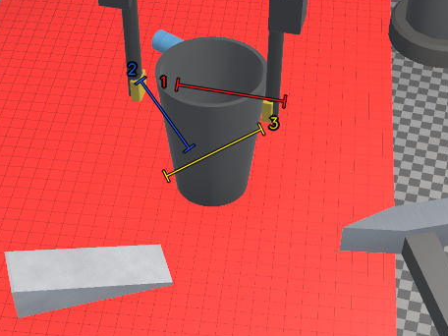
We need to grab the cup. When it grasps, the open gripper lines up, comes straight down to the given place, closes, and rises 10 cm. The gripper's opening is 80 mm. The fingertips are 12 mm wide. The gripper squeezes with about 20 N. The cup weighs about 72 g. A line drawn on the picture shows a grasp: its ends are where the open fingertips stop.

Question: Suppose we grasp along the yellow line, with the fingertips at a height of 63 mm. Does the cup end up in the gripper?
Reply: No
